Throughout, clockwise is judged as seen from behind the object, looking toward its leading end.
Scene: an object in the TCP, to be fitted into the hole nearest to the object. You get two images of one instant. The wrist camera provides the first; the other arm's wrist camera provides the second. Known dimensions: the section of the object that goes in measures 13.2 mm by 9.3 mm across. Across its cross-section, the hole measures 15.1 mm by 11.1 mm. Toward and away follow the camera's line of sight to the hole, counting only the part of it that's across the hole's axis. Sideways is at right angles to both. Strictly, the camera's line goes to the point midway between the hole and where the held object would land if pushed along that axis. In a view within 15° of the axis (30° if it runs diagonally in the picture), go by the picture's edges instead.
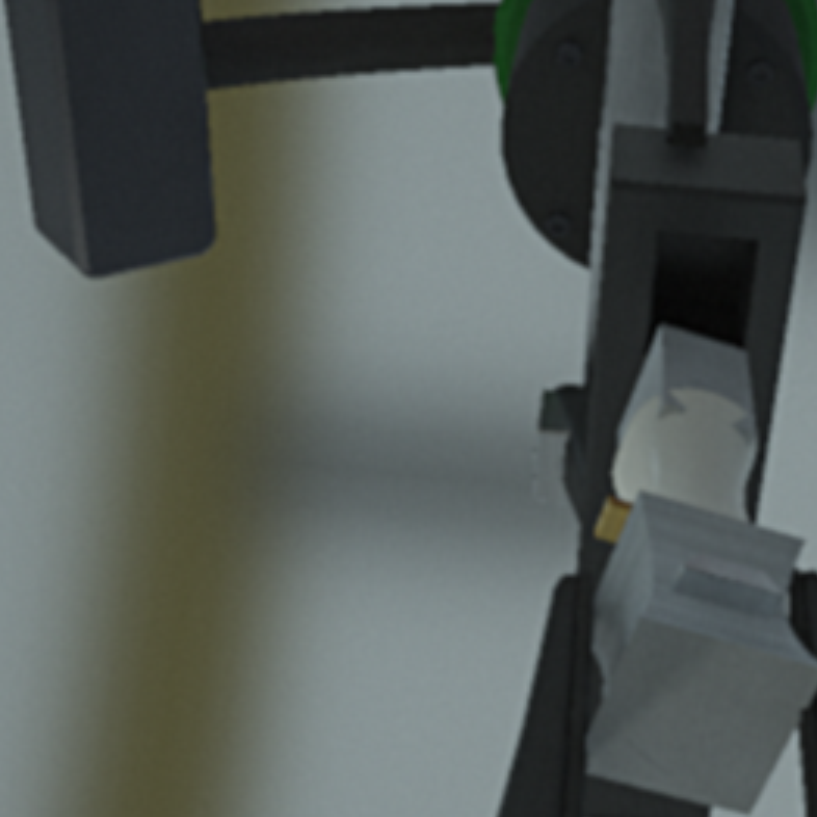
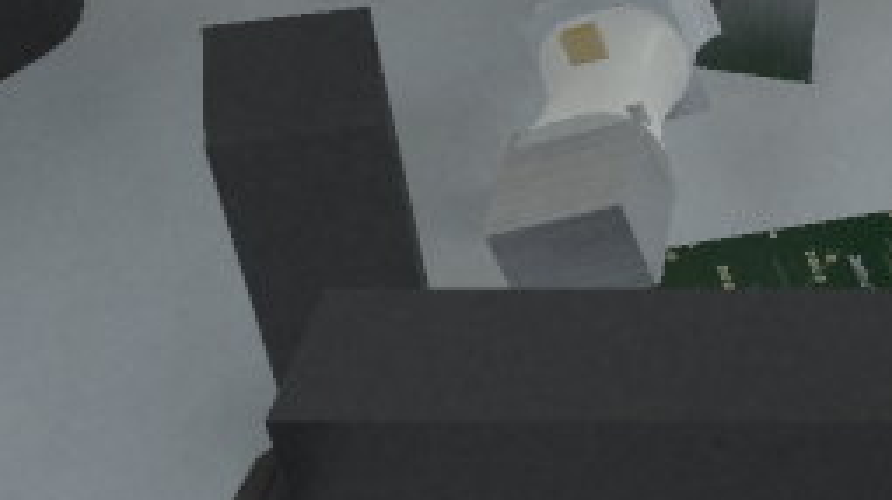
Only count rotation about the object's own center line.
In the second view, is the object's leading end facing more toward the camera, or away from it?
toward
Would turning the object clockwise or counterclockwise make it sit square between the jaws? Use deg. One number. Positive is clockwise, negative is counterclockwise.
-21
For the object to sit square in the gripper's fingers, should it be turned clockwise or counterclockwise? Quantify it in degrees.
counterclockwise, 21°
